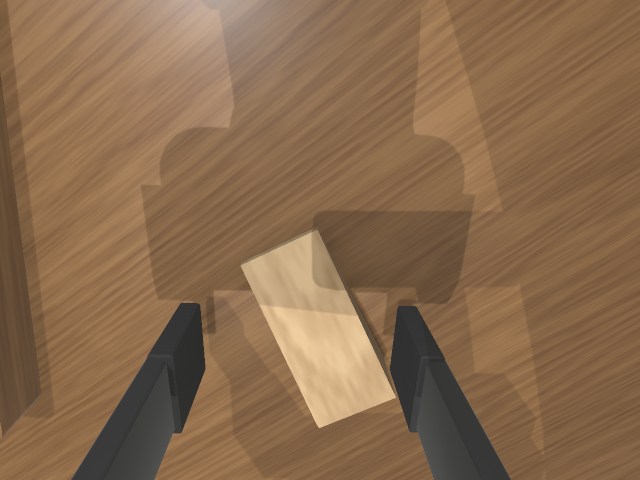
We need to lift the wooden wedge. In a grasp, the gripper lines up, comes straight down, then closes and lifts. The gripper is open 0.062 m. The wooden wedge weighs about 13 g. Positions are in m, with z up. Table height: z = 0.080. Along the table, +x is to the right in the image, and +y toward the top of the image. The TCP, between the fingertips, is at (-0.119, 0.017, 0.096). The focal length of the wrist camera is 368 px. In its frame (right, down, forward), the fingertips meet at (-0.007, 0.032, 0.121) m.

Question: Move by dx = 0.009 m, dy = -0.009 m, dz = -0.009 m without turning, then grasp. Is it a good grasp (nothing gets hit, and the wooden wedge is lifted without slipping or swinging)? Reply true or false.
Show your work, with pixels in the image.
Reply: Open fingertips: (237, 342) and (408, 343)
Their height above the table: 0.007 m
Way in: clear.
The fingers overlap it by 0.014 m from their tips.
Width at the pads: 0.043 m
Once gripped, the pads press on it head-on.
Weight: about 13 g
Center of mass: (326, 340), 0.003 m horizontally from the middle of where it's gripped
The pads can hold that.
Answer: true

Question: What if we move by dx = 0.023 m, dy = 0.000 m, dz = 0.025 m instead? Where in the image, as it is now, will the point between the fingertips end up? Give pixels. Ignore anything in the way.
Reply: (384, 393)
